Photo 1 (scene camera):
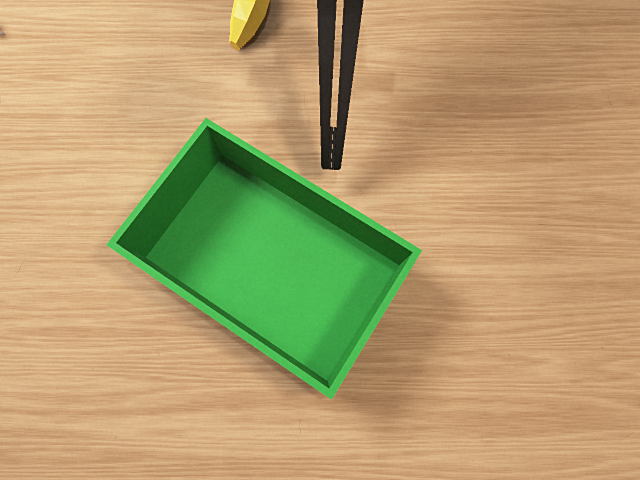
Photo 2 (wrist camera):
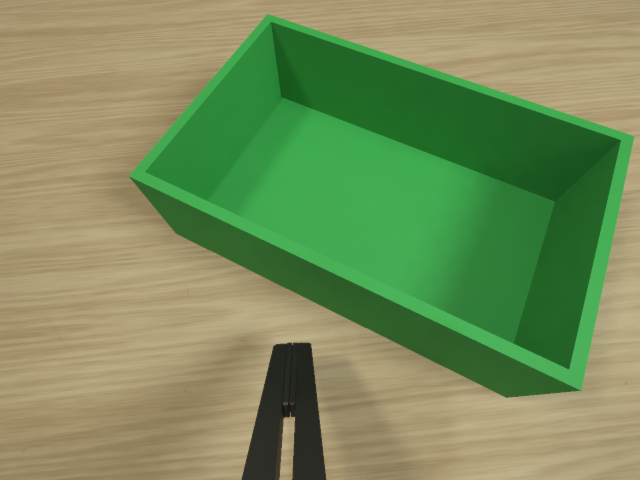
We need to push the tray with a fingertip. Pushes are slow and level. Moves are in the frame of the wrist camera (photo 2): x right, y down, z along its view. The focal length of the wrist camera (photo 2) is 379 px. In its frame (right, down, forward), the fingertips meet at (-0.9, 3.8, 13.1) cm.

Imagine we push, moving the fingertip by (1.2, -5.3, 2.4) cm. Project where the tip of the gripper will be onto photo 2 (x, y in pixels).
(326, 201)

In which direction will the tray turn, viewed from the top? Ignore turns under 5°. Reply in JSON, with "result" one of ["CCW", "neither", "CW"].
{"result": "CW"}
